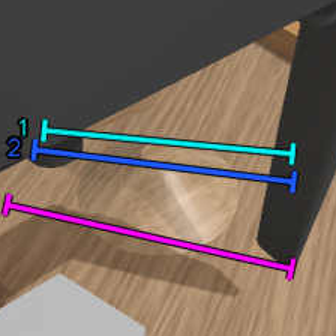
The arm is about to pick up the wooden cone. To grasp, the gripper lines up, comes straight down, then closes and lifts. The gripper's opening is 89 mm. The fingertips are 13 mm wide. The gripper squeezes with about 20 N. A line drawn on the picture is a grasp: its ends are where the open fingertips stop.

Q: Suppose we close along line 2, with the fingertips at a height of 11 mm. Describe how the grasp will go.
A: It slips out of the fingers as they lift.
